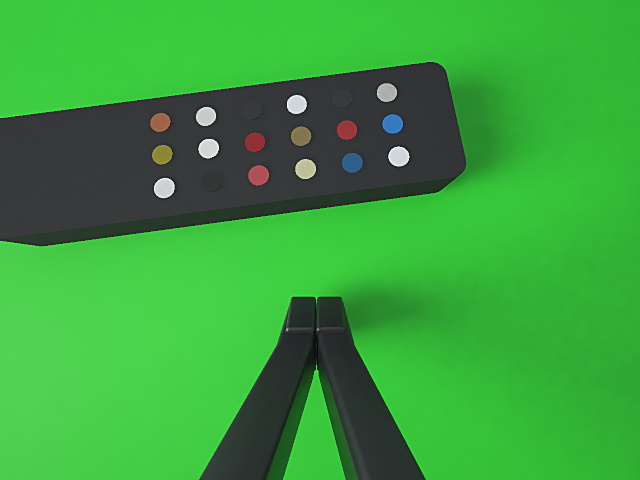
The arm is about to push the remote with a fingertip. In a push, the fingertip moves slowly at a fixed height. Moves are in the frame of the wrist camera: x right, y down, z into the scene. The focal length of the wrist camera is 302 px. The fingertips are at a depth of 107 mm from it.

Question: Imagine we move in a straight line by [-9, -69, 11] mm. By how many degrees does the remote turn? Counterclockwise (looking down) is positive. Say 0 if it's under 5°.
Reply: 24
